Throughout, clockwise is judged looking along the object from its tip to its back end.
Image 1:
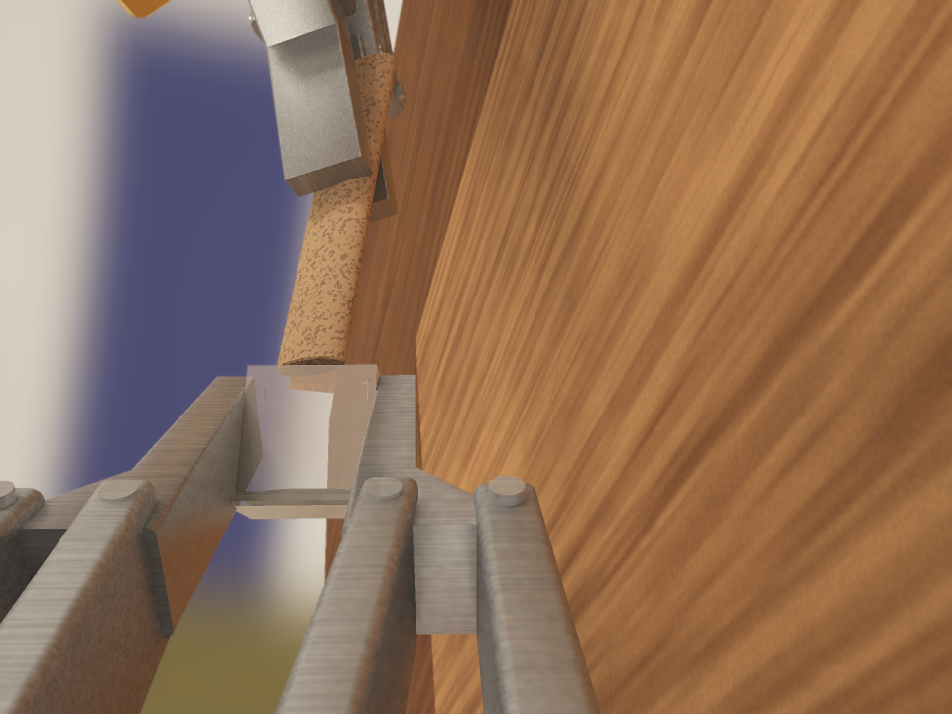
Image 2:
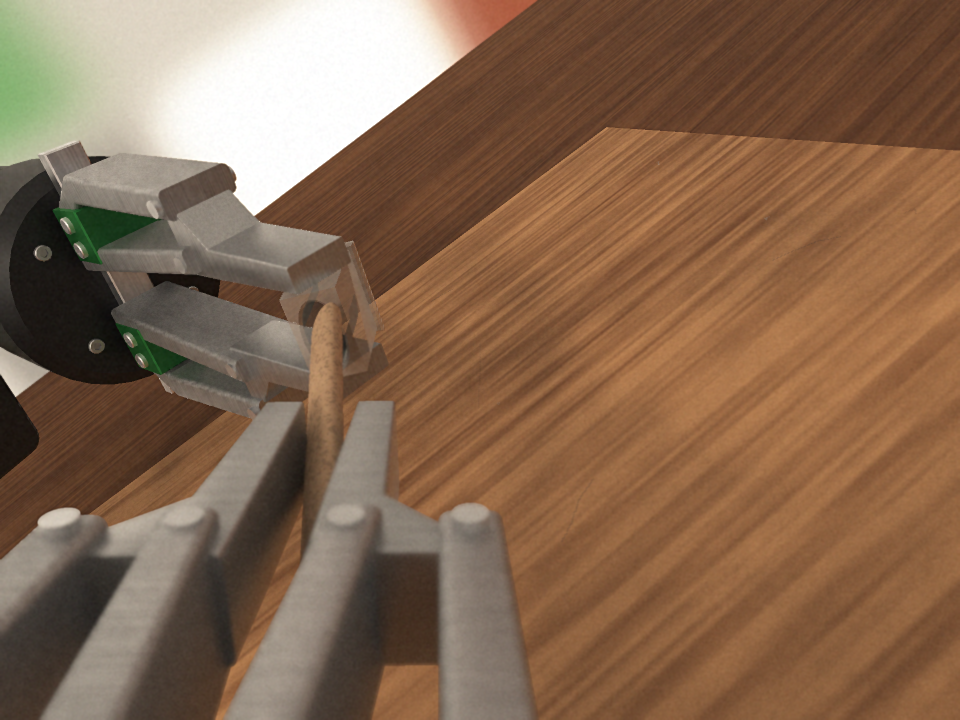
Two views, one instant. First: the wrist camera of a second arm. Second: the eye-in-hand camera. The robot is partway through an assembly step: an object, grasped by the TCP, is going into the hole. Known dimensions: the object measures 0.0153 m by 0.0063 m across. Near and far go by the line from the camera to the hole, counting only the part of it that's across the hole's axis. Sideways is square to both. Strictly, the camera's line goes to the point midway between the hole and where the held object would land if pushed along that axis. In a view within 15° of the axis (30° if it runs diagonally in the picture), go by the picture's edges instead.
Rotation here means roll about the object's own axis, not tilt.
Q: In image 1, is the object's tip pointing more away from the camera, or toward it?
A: toward
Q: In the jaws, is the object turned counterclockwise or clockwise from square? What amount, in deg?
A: counterclockwise, 15°
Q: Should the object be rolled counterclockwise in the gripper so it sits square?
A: no
